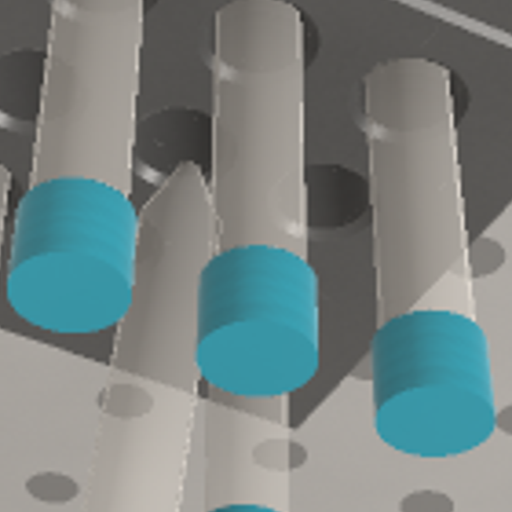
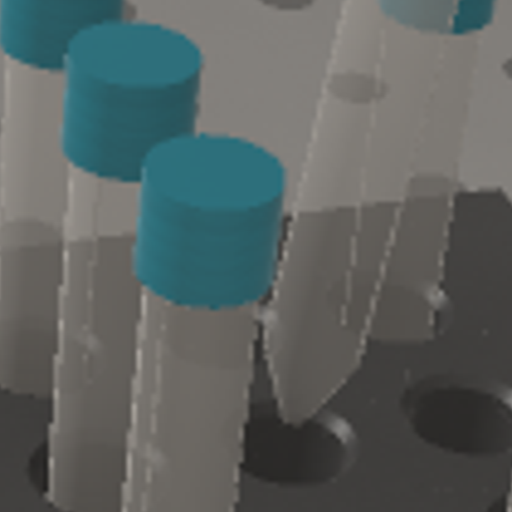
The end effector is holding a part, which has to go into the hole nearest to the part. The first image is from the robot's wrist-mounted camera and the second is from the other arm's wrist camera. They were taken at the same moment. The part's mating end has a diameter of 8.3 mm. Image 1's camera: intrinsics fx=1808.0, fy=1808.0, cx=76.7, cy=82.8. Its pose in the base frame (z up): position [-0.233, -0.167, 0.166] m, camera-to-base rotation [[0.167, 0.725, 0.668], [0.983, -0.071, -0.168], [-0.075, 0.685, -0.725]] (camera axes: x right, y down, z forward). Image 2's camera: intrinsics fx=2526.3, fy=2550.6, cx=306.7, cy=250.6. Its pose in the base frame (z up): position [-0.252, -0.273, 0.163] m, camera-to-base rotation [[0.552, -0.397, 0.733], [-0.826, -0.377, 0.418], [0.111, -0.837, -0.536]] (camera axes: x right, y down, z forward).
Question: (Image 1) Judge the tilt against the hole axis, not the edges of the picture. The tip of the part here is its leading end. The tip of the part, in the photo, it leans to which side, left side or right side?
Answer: right
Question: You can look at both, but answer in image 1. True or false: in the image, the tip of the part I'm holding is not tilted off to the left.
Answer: True
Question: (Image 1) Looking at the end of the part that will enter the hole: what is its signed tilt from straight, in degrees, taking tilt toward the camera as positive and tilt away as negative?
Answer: 2°
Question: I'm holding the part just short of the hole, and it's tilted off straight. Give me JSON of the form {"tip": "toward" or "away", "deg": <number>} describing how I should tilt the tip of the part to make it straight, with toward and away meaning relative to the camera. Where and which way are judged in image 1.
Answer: {"tip": "away", "deg": 2}
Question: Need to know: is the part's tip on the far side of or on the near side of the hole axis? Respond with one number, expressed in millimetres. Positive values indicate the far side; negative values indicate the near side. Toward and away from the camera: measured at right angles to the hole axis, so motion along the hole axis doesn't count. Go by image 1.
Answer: 1
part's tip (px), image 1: [189, 168]
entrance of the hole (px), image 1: [180, 149]
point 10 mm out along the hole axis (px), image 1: [176, 221]
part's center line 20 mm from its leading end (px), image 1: [163, 322]
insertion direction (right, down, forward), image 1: [0.07, -0.68, 0.73]
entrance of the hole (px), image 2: [289, 441]
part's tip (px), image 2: [293, 417]
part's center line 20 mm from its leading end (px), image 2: [343, 225]
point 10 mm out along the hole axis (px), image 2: [302, 344]
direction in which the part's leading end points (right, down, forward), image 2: [-0.20, 0.80, 0.56]
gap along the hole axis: 1 mm
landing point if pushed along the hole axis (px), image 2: [292, 429]
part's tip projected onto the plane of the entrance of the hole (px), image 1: [189, 159]
